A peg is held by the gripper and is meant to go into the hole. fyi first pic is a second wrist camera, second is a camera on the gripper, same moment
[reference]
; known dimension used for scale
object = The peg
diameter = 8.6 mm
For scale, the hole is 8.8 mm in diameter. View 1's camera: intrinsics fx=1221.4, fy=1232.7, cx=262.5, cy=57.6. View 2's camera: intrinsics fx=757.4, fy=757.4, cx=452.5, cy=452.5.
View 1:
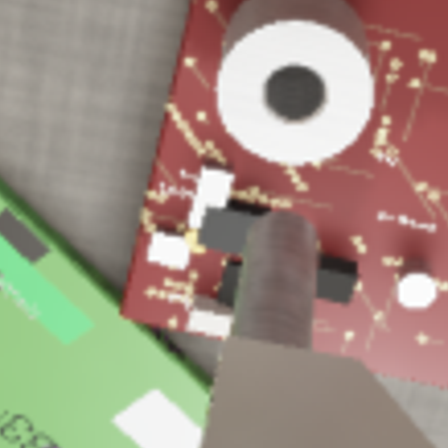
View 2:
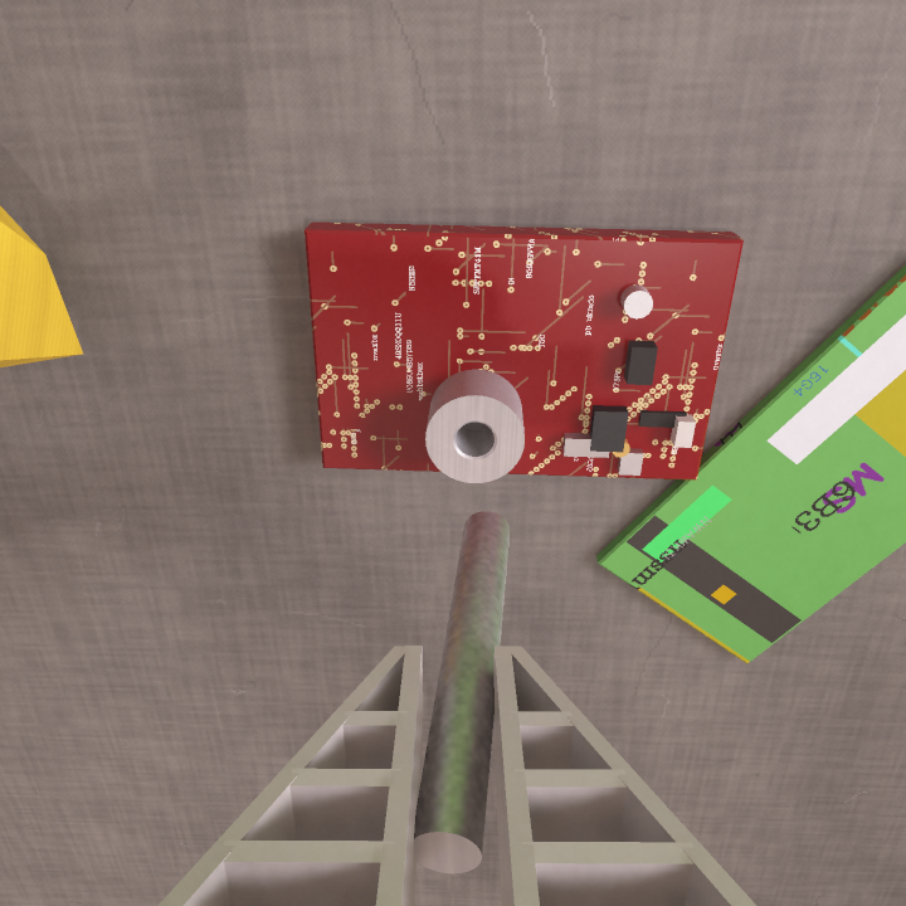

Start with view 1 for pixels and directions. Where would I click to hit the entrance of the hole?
[294, 94]

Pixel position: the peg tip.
[282, 243]

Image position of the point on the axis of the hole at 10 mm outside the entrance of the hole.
[294, 127]

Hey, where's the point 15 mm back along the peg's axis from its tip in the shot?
[274, 310]

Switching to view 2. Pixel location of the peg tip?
[487, 529]

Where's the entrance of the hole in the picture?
[475, 440]

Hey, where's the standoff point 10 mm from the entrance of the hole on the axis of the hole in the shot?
[474, 462]

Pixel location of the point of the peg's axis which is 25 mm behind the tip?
[474, 627]

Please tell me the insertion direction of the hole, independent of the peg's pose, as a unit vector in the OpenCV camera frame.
[0.04, -0.48, 0.88]

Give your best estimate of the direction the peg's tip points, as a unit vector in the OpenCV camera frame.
[0.12, -0.53, 0.84]

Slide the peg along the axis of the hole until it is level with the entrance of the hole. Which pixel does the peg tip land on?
[487, 443]

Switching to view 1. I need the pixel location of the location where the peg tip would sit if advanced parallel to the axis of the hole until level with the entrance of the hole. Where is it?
[286, 110]

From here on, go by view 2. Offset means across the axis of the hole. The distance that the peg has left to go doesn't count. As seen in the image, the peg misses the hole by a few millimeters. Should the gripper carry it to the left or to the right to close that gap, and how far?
To the left, 2.7 mm

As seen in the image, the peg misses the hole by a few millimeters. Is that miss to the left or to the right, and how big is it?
To the right, 2.7 mm

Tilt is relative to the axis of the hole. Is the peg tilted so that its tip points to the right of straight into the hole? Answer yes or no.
yes

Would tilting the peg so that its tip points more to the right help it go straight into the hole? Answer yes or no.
no

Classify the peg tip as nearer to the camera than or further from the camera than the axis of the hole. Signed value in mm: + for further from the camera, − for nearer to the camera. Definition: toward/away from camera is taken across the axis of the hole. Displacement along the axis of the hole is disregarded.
0.6

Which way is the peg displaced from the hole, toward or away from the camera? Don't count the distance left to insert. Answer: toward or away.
away

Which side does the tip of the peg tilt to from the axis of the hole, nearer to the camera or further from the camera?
nearer

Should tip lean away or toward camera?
away

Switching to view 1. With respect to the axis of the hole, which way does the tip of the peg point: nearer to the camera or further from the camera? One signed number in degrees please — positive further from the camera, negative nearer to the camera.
5

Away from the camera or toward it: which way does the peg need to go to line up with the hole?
toward

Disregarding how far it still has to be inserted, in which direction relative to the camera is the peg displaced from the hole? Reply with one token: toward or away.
away

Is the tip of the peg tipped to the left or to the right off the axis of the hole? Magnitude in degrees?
3 deg right

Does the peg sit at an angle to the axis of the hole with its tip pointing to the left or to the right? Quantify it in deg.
3 deg right
